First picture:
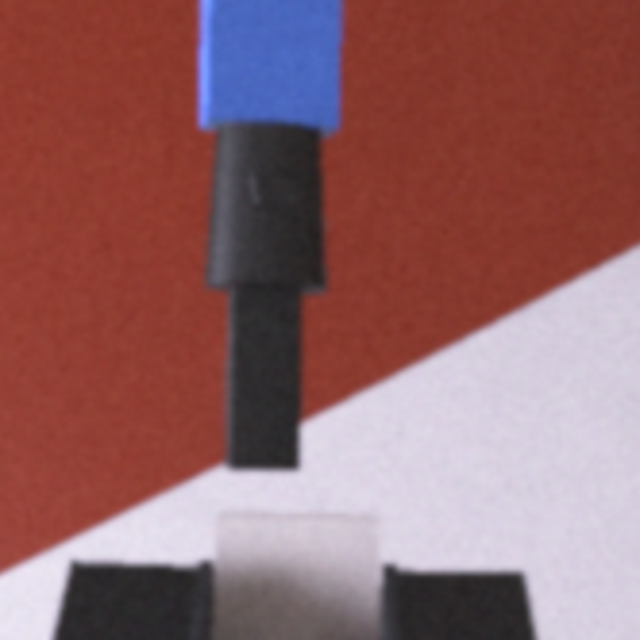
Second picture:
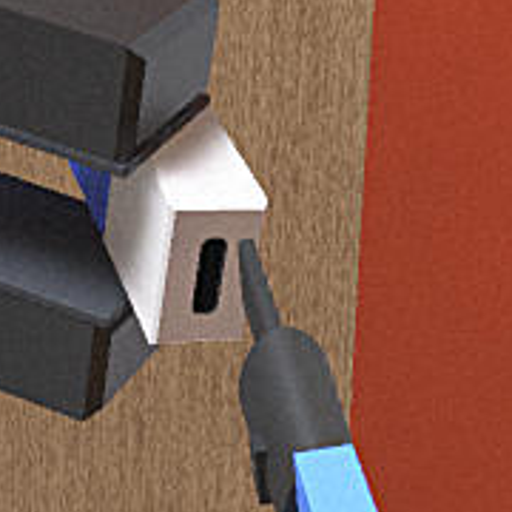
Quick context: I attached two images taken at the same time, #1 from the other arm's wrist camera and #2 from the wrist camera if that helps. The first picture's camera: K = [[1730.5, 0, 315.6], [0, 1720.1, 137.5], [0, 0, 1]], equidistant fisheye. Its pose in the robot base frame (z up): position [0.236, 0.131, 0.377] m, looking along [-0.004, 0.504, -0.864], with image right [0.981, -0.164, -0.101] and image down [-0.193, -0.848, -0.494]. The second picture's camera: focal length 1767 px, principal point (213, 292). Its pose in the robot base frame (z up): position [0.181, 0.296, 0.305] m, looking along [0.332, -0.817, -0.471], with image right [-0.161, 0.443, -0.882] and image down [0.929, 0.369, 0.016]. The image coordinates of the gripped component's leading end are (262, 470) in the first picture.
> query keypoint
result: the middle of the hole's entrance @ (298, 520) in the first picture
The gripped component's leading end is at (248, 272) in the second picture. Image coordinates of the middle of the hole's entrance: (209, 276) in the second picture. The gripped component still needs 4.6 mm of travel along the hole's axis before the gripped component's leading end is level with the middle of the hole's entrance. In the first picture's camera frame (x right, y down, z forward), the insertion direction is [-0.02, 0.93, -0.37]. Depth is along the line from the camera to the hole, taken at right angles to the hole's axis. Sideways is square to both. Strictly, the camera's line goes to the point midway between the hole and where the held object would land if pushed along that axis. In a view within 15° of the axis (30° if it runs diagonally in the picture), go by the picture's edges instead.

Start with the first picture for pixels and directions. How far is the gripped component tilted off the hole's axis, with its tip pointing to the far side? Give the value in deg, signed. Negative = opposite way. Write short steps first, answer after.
Tip at (262, 470)
30 mm back along its center line: (268, 136)
If it were straight, that would be at (272, 150)
The difference has a component of 16.6 px to the near side
At about 4.07 px/mm, that's 16.6 / 4.07 = 4.1 mm
Its rear end leans asin(4.1 / 30) = 8° that way, so its tip points to the far side
Answer: 8

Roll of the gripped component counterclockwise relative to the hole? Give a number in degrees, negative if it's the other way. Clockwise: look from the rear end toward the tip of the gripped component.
13

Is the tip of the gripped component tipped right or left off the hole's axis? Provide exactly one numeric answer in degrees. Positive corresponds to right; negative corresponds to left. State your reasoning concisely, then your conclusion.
Tip at (262, 470)
30 mm back along its center line: (268, 136)
If it were straight, that would be at (272, 150)
The difference has a component of 3.8 px left
At about 11.02 px/mm, that's 3.8 / 11.02 = 0.3 mm
Its rear end leans asin(0.3 / 30) = 1° that way, so its tip points right
Answer: 1

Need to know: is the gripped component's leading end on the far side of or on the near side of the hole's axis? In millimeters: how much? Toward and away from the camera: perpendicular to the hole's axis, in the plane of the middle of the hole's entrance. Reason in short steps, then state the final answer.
The first picture: tip at (262, 470), hole at (298, 520)
The second picture: tip at (248, 272), hole at (209, 276)
Let g be the gap along the axis, d the offset away from the first picture's camera, and s the offset to the right in the first picture
s ≈ -3.2 mm
In the first picture it looks 4.3 mm out along the axis: 0.99 g - 0.16 d = 4.3
In the second picture it looks 2.9 mm across the axis (right is positive): 0.87 d - 0.5 s = 2.9
Solving: g = 4.6 mm, d = 1.5 mm
Answer: Far side, 1.5 mm

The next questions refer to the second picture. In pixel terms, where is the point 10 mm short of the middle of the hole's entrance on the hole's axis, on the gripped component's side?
(245, 345)

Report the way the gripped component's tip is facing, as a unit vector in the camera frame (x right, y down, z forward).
[-0.15, -0.54, 0.83]

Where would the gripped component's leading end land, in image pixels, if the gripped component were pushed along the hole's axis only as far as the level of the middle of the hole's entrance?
(231, 242)

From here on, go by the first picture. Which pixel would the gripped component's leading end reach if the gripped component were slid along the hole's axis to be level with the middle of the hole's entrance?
(261, 522)

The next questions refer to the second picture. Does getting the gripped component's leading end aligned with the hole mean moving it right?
No

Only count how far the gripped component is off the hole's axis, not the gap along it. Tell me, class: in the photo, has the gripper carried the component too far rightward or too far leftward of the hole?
It has carried it too far rightward.
